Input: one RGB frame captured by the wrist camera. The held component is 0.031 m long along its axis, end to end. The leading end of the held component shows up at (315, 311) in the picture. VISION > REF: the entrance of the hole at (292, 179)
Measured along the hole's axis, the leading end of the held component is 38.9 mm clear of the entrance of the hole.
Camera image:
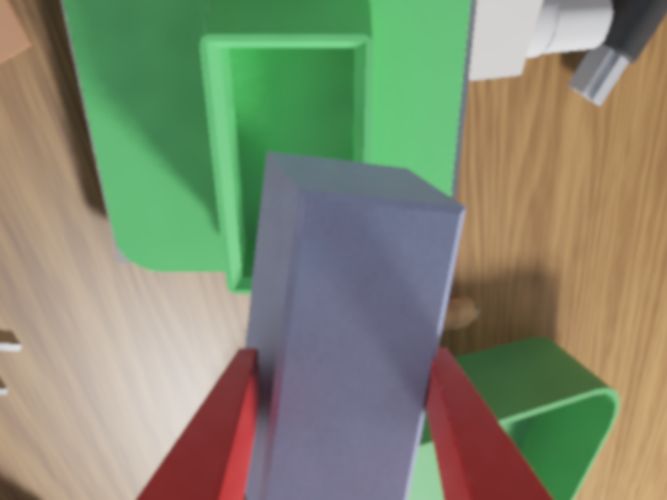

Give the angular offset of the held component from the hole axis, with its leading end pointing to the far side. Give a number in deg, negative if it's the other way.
23
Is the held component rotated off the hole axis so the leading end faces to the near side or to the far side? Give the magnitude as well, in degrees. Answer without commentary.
far side, 23 degrees
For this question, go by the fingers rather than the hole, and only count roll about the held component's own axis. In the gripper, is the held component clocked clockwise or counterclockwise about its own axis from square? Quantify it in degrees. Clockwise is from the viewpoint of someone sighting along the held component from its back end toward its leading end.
clockwise, 9 degrees
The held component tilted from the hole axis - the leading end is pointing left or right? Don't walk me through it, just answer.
left
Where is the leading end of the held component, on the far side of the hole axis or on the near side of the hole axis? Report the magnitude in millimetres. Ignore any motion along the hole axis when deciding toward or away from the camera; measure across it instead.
far side, 1 mm
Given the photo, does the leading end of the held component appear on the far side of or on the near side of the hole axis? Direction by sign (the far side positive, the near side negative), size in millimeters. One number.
1
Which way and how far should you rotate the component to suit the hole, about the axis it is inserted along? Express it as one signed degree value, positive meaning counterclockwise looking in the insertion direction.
+11°
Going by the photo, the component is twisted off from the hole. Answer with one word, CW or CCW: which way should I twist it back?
CCW
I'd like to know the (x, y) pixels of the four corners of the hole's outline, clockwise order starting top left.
(218, 52), (355, 52), (352, 283), (241, 283)
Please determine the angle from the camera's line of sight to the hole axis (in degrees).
33 degrees
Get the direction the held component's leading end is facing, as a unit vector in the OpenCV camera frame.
[-0.21, -0.40, 0.89]
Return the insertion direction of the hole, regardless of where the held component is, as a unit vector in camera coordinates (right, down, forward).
[0.00, -0.72, 0.69]
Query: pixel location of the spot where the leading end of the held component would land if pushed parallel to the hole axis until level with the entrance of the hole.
(318, 183)
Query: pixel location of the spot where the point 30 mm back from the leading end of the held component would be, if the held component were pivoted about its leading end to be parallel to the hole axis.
(311, 443)
